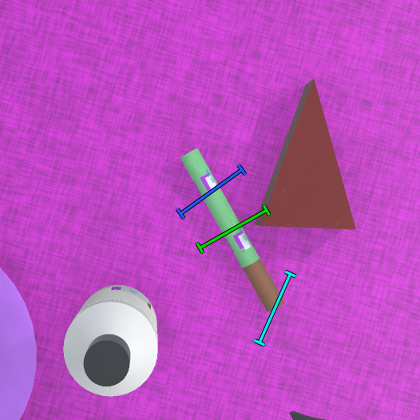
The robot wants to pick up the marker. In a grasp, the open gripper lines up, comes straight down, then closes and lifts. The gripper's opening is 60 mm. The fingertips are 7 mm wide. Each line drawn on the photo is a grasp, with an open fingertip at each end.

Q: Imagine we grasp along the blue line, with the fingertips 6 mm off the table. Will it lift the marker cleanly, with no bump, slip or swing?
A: Yes.
